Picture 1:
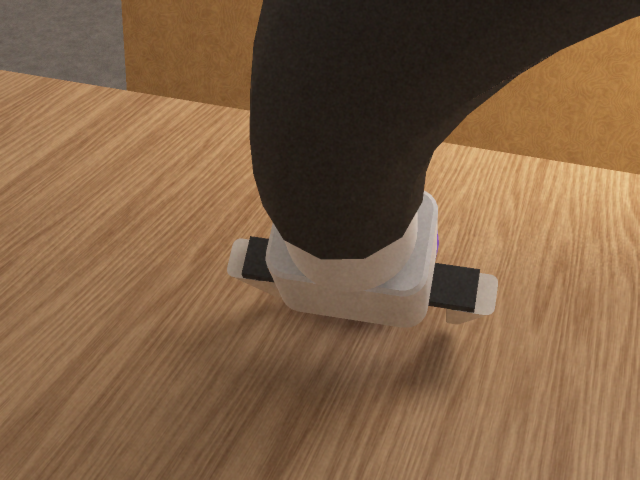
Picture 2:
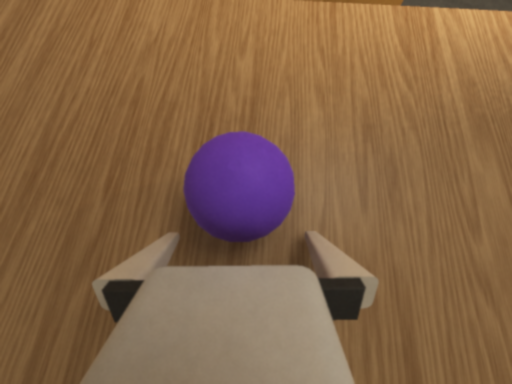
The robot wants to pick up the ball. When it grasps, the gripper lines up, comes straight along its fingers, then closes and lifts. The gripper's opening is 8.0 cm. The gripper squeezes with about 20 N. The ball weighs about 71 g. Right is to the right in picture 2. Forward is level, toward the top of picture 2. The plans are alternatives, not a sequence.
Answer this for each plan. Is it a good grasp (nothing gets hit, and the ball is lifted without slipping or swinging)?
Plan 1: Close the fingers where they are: No.
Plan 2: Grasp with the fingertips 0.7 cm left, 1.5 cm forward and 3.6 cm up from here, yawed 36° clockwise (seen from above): No.
